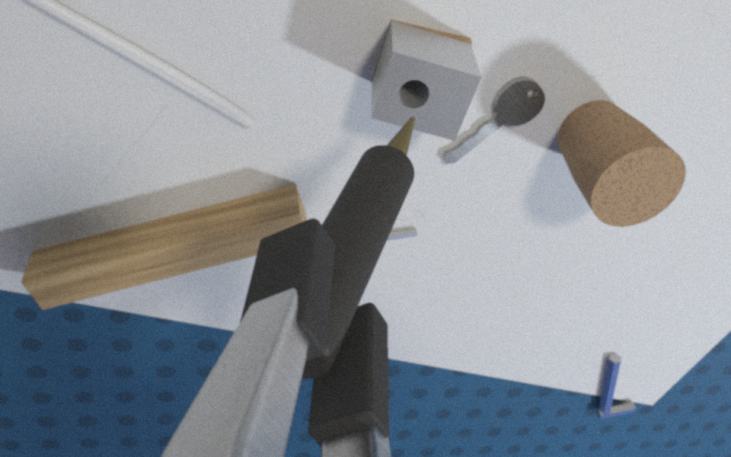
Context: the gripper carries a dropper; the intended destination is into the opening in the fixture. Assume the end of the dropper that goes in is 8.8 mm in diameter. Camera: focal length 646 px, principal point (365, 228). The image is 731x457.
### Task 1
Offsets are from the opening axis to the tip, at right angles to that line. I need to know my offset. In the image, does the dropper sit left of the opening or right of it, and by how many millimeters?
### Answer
Left of it, 1.2 mm
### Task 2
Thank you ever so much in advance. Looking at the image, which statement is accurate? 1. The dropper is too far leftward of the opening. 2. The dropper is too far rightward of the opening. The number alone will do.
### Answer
1
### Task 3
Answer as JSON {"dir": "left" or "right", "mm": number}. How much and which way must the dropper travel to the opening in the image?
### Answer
{"dir": "right", "mm": 1.2}
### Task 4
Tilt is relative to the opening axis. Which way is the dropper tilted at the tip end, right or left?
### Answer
Right
